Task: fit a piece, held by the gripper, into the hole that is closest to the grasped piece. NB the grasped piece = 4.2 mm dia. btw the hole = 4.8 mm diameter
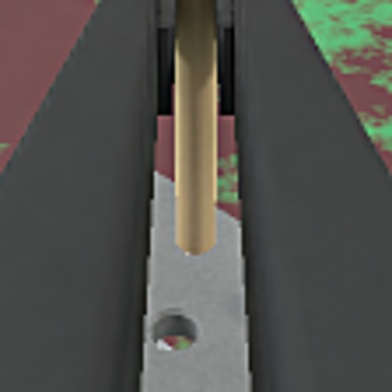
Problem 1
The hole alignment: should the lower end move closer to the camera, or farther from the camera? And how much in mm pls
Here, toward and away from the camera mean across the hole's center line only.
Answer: 3.4 mm closer
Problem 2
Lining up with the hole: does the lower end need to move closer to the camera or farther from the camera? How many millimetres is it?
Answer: 3.4 mm closer
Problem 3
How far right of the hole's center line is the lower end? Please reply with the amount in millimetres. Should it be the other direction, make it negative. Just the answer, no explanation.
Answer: 2.3
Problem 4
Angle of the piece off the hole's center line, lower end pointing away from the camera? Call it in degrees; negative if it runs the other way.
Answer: 0
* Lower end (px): (195, 244)
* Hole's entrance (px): (174, 328)
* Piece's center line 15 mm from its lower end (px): (195, 112)
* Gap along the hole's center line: 6.8 mm
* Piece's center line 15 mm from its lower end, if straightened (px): (195, 112)
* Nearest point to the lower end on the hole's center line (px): (174, 268)
